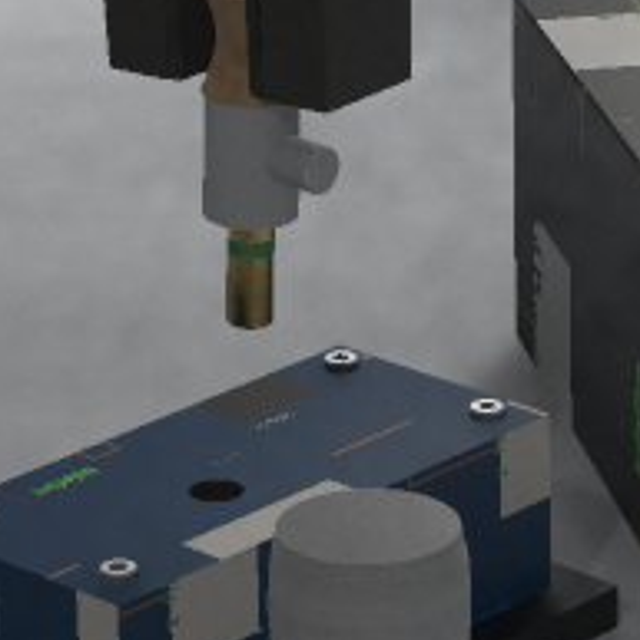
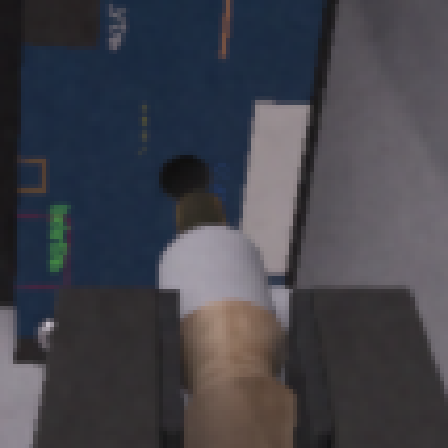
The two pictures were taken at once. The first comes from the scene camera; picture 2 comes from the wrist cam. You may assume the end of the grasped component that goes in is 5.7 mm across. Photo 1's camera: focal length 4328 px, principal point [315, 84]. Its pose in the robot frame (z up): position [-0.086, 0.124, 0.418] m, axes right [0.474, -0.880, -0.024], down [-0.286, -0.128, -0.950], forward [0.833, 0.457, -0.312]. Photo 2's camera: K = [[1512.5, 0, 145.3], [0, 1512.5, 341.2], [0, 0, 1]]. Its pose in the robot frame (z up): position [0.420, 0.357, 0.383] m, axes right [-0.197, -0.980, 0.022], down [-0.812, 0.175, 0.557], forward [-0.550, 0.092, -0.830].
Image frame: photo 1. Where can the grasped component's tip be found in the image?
[249, 320]
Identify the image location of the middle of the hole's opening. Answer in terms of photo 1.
[216, 490]
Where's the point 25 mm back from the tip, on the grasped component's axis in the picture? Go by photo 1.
[251, 125]
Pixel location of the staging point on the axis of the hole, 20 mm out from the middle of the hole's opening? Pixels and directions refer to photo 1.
[211, 336]
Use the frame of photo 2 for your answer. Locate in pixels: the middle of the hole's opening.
[185, 178]
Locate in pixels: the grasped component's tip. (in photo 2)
[199, 211]
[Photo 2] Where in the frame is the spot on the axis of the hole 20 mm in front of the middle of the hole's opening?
[192, 257]
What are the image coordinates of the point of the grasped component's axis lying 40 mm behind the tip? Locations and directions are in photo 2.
[239, 413]
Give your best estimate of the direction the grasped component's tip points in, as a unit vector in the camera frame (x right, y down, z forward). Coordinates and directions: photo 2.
[-0.07, -0.55, 0.83]
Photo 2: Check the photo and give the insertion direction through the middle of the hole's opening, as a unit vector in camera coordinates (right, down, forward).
[-0.02, -0.56, 0.83]
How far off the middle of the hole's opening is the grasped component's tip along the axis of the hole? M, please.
0.0202 m
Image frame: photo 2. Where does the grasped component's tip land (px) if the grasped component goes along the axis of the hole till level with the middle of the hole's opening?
[191, 134]
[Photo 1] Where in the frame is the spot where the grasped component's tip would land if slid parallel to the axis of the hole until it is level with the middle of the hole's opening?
[254, 475]
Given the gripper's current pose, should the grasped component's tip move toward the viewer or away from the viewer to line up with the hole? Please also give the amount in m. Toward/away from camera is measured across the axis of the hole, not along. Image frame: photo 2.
away, 0.0062 m
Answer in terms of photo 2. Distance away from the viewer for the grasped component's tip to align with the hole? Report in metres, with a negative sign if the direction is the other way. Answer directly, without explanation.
0.0062
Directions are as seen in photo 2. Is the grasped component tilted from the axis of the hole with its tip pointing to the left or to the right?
left
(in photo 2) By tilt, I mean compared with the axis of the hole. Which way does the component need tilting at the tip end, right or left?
Right
